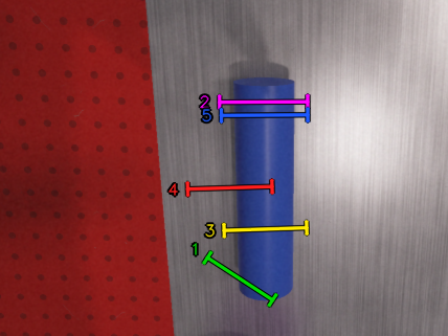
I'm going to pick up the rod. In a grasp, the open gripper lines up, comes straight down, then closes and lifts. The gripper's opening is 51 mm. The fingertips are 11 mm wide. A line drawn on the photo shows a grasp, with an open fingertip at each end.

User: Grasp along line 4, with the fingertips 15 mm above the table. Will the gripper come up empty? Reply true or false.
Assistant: true
